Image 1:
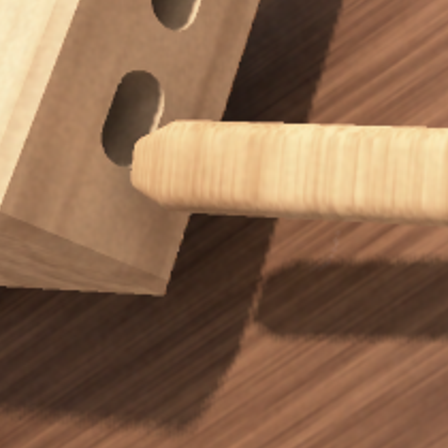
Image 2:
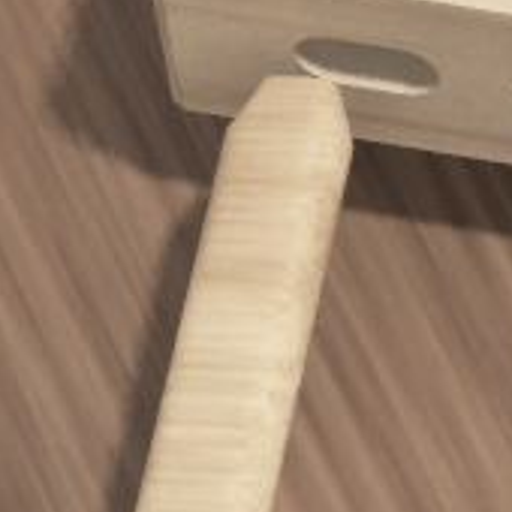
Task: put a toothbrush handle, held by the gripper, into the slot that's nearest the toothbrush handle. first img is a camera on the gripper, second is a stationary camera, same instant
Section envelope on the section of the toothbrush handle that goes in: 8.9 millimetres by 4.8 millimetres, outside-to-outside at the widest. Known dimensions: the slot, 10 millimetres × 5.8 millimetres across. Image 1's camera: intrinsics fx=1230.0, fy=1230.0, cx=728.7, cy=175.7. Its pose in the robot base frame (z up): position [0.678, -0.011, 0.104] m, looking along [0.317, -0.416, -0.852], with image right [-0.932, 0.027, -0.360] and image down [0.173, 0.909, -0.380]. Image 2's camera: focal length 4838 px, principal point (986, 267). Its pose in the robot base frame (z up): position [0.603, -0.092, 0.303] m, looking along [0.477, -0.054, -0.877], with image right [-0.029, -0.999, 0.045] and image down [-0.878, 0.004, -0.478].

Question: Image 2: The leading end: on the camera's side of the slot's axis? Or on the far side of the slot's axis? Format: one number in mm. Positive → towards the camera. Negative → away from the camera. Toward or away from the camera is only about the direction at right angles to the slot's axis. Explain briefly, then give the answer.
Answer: Image 2: leading end at (302, 86), slot at (366, 66)
Image 1: leading end at (143, 164), slot at (133, 118)
Let g be the gap along the axis, d the offset away from image 2's camera, and s the offset to the right in image 2
s ≈ -3.8 mm
In image 2 it looks 2.4 mm out along the axis: 0.87 g + 0.49 d = 2.4
In image 1 it looks 4.5 mm across the axis (down is positive): 0.61 d - 0.8 s = 4.5
Solving: g = 1.4 mm, d = 2.4 mm
So: -2.4

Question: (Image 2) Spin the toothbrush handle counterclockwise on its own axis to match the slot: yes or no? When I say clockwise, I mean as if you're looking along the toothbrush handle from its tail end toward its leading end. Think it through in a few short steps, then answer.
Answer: Across its leading end, its midline runs from (265, 85) to (338, 87)
Matched to the slot, that would run from (263, 80) to (341, 92)
So it's rolled about 16° counterclockwise
So: No

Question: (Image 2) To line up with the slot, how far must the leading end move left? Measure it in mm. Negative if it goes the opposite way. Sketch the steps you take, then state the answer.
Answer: Leading end at (302, 86), slot at (366, 66)
Gap along the axis ≈ 1.4 mm
Pushed straight in, it lands at (306, 68)
Its miss has a component of 57.3 px left
Scale that way ≈ 15.08 px/mm
Offset = 57.3 / 15.08 = 3.8 mm
So: -3.8
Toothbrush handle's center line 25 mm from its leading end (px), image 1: (366, 173)
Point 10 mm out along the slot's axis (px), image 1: (210, 117)
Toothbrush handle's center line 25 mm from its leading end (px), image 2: (221, 432)
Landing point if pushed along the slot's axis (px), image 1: (132, 164)

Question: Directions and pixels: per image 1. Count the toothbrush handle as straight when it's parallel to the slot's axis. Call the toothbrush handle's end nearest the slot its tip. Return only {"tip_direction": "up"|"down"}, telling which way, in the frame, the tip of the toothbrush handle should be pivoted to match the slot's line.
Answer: {"tip_direction": "down"}

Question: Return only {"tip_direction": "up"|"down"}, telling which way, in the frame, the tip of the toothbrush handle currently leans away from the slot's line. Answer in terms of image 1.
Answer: {"tip_direction": "up"}
